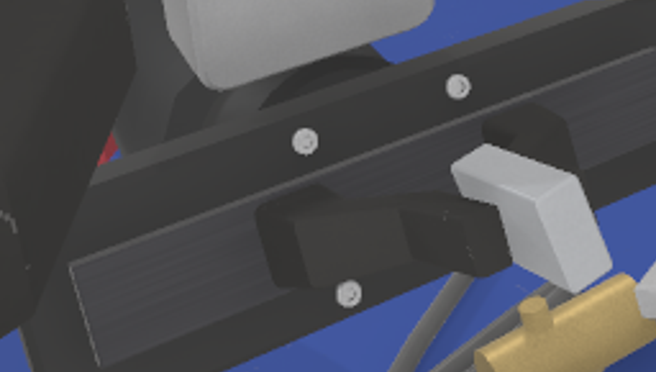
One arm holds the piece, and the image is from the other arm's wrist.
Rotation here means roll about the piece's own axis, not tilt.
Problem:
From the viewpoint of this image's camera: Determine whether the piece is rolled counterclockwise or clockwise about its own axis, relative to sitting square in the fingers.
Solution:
counterclockwise
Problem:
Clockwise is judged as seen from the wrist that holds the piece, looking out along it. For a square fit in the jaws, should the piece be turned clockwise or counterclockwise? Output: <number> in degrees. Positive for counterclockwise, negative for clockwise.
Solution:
10.5
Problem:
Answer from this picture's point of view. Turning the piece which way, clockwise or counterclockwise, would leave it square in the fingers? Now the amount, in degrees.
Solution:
10.5° clockwise
